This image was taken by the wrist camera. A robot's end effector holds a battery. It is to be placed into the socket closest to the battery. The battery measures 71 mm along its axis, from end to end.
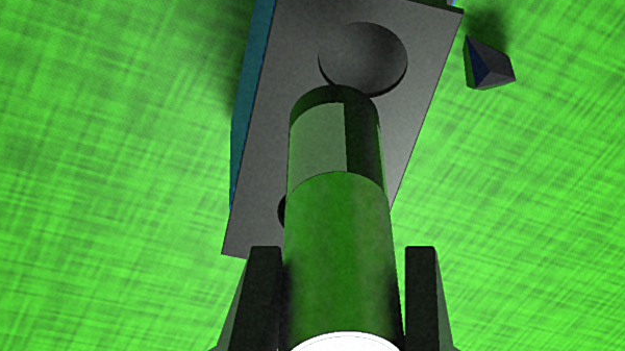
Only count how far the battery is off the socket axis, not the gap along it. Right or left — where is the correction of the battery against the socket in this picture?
Right
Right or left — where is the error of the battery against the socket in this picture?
Left
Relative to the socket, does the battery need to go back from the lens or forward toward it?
Forward toward the lens, 4.0 mm.
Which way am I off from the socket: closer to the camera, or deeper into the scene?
Deeper into the scene.
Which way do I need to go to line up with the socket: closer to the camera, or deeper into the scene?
Closer to the camera.
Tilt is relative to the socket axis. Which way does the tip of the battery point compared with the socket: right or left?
Left
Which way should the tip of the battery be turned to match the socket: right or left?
Right
